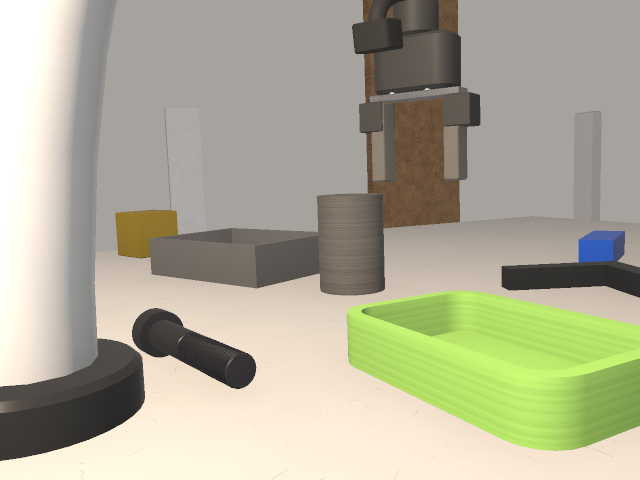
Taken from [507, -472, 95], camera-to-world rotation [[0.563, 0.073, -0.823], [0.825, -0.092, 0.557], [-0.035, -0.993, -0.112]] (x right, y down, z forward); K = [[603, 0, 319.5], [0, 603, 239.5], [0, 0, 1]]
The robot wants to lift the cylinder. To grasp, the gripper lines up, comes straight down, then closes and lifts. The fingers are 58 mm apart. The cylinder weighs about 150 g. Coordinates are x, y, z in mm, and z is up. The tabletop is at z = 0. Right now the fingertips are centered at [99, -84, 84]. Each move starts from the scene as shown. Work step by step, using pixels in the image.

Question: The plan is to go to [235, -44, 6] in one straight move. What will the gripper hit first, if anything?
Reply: Path of the gripper's tip: [418, 181] to [579, 278]
Height above the table: 84 mm to 6 mm
After 140 mm, a finger hits the L-shaped block at [609, 266].
Answer: The L-shaped block

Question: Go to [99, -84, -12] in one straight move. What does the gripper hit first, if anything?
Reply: Path of the gripper's tip: [418, 181] to [420, 284]
Height above the table: 84 mm to -12 mm
After 85 mm, a finger hits the table at [386, 271].
Answer: The table

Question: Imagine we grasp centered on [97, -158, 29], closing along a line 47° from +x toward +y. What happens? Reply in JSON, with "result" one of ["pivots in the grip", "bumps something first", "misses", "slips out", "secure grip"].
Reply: Open fingertips: [322, 249] and [389, 248]
Their height above the table: 29 mm
Way in: clear.
The fingers overlap it by 48 mm from their tips.
They meet a corner or a slope.
That's too steep for friction to hold.
Answer: {"result": "slips out"}

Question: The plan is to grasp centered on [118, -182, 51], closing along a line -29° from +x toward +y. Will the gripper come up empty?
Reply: Open fingertips: [342, 223] and [352, 230]
Their height above the table: 51 mm
Way in: clear.
The fingers overlap it by 26 mm from their tips.
Width at the pads: 52 mm
Once gripped, the pads press on it head-on.
Weight: about 150 g
Center of mass: [351, 242], 3 mm horizontally from the middle of where it's gripped
The pads can hold that.
Answer: No
